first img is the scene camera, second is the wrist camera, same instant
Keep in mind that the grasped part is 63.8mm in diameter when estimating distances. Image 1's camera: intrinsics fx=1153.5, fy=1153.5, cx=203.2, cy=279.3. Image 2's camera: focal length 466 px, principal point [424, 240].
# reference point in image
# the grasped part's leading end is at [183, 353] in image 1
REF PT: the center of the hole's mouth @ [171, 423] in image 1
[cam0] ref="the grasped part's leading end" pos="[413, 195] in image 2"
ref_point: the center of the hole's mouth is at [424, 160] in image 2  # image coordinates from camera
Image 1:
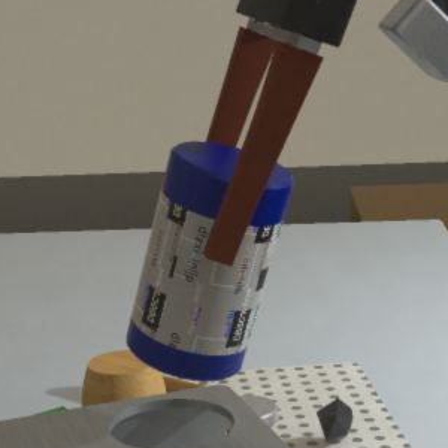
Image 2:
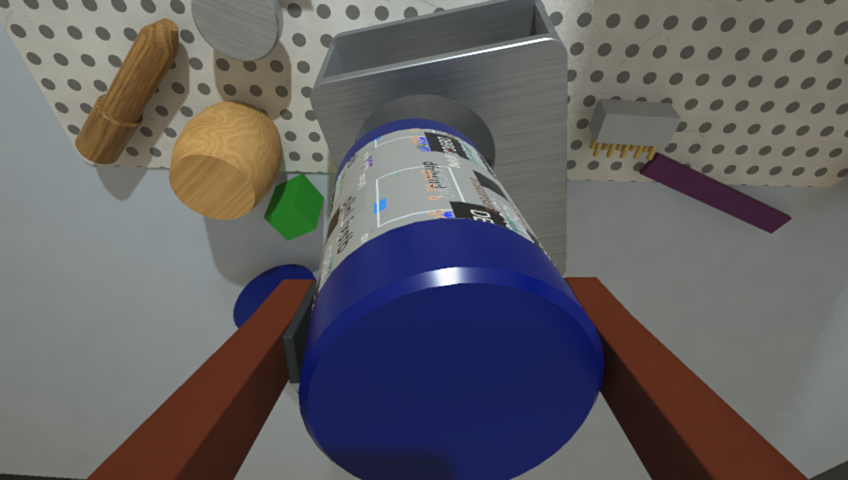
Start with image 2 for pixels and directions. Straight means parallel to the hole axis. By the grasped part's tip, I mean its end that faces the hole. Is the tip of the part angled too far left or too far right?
Too far left
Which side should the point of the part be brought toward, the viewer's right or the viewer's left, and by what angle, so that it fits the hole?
The viewer's right, 6°
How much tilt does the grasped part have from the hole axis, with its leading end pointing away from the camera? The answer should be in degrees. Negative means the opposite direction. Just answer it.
16
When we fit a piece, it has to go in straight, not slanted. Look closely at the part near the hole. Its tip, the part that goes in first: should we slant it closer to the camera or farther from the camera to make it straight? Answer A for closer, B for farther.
A
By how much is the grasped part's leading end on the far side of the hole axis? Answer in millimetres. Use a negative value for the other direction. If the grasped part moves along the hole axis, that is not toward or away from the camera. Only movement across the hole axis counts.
-8.6
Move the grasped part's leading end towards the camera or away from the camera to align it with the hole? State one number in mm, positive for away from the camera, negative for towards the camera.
8.6
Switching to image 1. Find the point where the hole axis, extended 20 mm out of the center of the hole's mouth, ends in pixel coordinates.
[169, 388]
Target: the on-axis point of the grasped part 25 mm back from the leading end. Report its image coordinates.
[194, 312]
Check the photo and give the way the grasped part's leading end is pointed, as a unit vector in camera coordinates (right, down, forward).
[-0.24, 0.90, 0.35]
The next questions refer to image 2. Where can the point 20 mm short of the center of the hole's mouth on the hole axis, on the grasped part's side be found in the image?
[423, 185]
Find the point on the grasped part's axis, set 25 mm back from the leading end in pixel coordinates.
[418, 222]
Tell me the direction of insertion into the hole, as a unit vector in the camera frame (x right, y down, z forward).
[0.01, -0.70, 0.72]
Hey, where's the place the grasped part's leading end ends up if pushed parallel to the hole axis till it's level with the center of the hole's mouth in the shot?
[415, 144]
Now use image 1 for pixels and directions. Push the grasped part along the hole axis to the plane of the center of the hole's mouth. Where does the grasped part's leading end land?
[186, 418]
